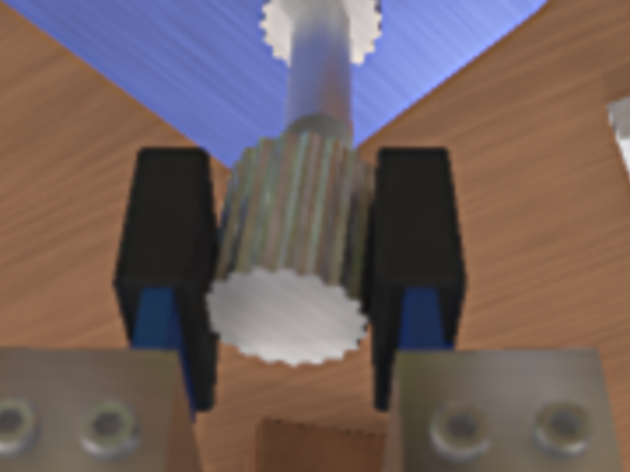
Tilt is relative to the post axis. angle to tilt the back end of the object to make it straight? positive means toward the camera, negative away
+8°
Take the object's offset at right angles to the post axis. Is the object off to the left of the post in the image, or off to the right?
It's off to the left.
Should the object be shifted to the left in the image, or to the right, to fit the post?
It should be shifted to the right.
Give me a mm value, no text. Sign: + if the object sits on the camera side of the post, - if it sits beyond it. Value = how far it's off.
-1.0
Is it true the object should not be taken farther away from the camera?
Yes
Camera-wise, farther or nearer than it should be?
Farther
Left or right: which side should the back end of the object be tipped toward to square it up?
Right
